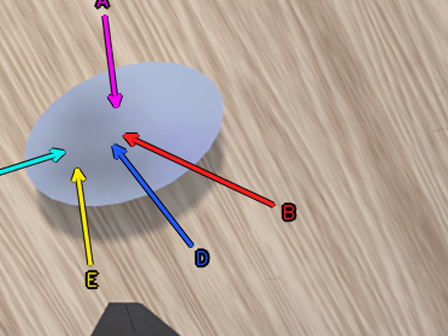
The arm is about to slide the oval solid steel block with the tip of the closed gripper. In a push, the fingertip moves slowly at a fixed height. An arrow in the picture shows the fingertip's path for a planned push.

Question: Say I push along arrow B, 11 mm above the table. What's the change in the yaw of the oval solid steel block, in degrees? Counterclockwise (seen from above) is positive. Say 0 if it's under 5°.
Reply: 0
